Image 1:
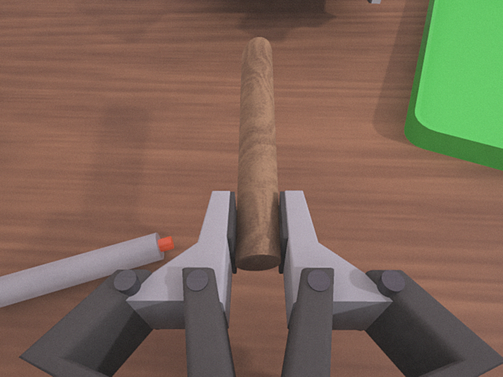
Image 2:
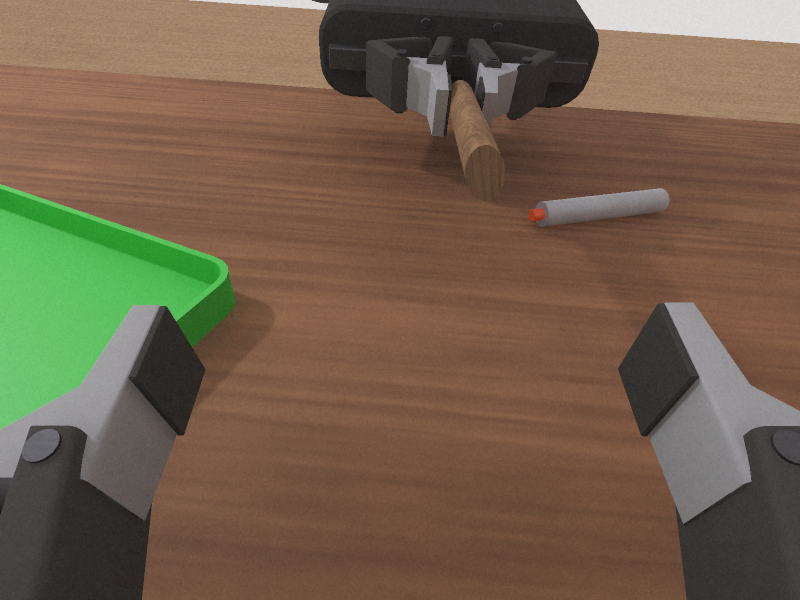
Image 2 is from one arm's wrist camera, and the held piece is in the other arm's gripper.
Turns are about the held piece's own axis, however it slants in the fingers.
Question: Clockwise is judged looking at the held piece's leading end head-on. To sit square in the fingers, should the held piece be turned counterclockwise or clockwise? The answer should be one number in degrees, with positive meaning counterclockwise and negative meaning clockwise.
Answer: -13
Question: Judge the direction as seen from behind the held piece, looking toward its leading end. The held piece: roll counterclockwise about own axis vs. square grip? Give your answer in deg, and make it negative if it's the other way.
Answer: -13
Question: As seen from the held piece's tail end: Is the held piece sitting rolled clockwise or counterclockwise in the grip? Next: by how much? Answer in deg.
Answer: clockwise, 13°
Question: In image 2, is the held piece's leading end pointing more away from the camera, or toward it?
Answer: toward
